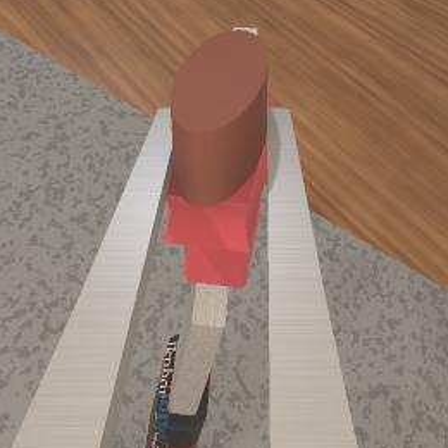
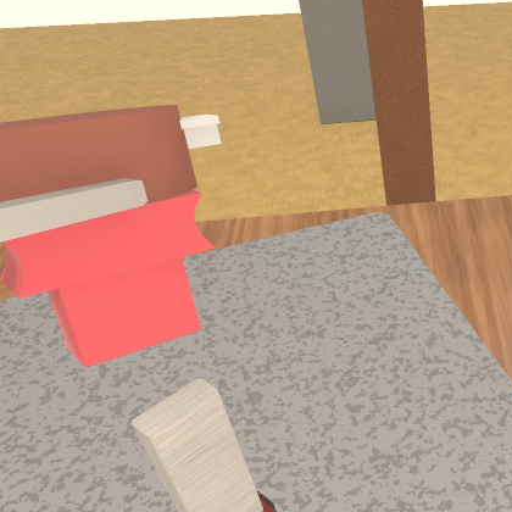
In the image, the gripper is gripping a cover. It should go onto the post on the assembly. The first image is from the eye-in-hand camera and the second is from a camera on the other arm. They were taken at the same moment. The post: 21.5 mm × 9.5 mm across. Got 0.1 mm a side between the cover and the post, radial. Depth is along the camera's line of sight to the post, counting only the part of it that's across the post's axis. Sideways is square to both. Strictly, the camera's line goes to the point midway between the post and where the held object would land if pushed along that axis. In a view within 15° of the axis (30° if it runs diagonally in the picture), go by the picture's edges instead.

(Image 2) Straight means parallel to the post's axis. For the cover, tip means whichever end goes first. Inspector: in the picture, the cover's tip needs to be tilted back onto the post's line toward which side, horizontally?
Right
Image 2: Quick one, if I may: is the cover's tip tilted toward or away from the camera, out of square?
Toward
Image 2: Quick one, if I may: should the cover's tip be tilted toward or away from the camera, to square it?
Away
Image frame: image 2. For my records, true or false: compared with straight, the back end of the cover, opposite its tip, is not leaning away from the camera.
False
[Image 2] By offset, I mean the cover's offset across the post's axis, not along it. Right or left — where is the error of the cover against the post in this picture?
Left
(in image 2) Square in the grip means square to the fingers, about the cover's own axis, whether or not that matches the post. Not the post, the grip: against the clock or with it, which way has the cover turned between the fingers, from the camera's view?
with
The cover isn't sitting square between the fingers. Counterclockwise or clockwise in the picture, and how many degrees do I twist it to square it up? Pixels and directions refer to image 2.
Counterclockwise, 9°
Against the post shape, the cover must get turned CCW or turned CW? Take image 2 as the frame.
CCW
